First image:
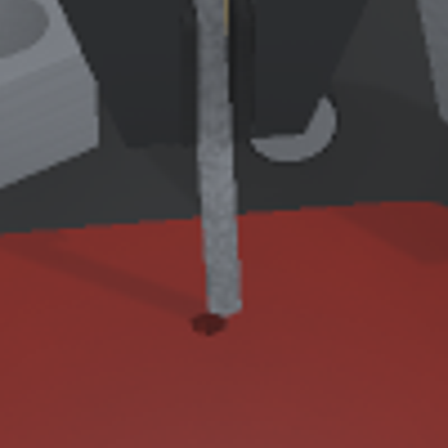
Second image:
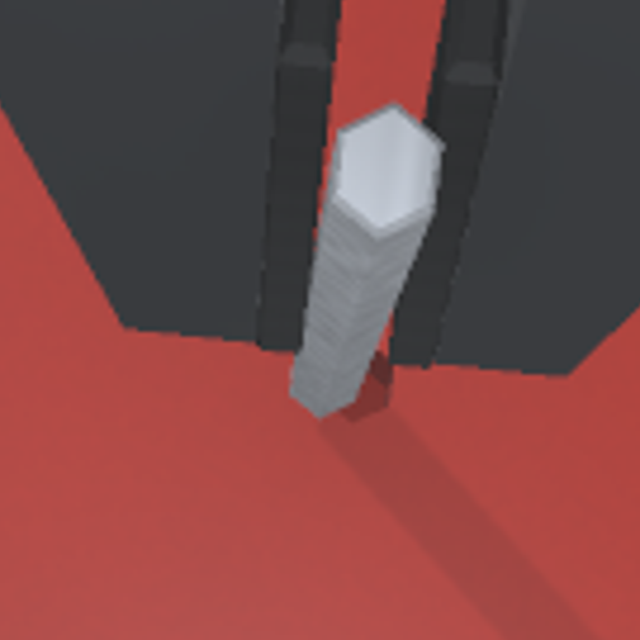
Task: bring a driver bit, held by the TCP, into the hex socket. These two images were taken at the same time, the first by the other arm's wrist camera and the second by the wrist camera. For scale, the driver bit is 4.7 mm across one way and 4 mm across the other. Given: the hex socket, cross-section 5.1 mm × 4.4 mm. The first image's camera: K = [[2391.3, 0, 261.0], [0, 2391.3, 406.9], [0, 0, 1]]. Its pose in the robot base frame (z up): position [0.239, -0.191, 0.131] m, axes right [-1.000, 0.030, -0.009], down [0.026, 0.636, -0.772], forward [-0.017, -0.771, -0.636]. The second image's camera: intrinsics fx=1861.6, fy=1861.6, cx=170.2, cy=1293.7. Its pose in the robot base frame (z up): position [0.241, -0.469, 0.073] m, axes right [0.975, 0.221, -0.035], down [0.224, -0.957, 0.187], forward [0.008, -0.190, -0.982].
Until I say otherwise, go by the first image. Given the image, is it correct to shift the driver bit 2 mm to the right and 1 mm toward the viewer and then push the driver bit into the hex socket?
No. That move goes the wrong way. Swing the driver bit's tail end 7 degrees toward the viewer, pivoting on its lower end. Shift the driver bit 2 mm to the left and 1 mm toward the viewer. Then push it straight in.

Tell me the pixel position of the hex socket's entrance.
(208, 323)

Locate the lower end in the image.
(224, 308)

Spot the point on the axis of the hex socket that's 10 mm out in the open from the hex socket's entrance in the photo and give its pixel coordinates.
(206, 260)

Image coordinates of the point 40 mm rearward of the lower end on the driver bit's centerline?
(206, 16)

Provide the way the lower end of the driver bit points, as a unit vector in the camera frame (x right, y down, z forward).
[0.04, 0.84, 0.54]

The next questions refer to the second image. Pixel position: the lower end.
(323, 378)

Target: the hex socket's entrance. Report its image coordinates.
(357, 380)

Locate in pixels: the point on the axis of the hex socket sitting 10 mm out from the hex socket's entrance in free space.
(368, 329)

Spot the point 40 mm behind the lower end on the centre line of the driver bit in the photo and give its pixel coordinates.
(370, 221)

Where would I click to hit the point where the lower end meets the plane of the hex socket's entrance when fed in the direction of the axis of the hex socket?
(322, 386)

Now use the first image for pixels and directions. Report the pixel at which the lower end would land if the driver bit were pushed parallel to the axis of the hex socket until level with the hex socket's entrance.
(224, 319)
